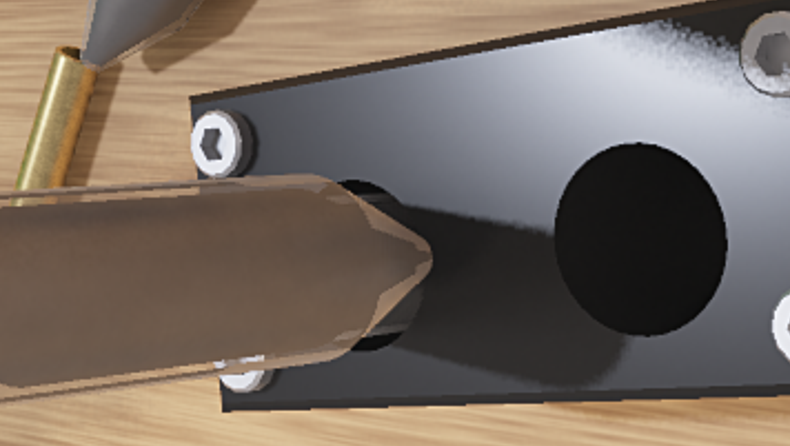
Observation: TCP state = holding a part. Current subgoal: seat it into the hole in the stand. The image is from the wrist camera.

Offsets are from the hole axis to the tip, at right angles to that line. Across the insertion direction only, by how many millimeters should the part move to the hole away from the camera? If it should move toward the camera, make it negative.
+1 mm

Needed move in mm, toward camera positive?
-1 mm

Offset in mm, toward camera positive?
1 mm
